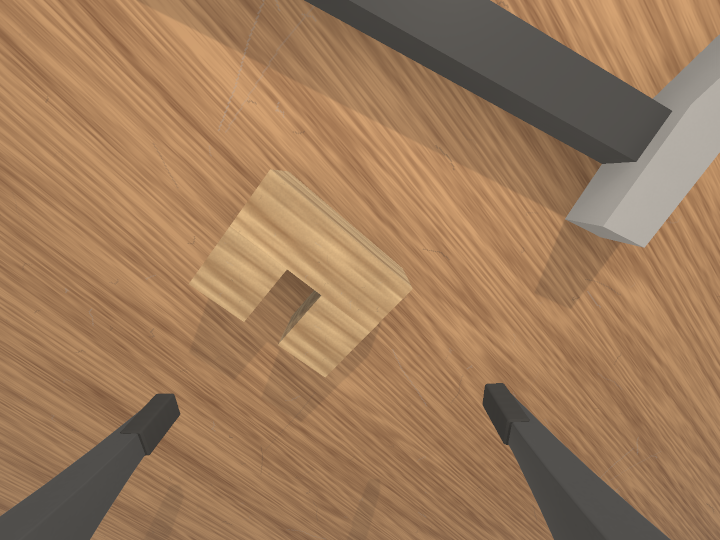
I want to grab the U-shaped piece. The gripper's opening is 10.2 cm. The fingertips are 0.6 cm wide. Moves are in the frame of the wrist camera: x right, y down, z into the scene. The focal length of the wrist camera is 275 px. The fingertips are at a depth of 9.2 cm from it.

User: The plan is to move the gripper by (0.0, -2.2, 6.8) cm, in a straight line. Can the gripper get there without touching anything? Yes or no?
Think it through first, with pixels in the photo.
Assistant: Path of the gripper's tip: (330, 398) to (342, 305)
Height above the table: 5.7 cm to -1.4 cm
After 5.8 cm, a finger hits the table at (437, 321).
Answer: No

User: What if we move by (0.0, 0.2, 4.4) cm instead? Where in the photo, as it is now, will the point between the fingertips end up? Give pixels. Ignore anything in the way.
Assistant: (339, 360)

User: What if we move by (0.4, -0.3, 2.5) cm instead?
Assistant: (345, 363)

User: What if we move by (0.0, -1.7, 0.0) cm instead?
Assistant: (330, 347)

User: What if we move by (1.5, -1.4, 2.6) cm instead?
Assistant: (371, 338)

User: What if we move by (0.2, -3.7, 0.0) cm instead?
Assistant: (335, 287)

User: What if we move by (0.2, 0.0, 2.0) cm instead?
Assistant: (341, 375)
